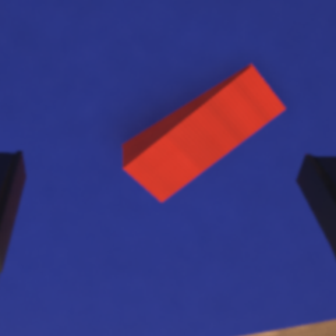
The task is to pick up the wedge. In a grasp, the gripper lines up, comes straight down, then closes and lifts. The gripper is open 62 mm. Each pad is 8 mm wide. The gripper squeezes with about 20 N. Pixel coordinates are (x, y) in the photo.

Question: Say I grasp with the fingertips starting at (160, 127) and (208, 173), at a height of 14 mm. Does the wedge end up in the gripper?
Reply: Yes.
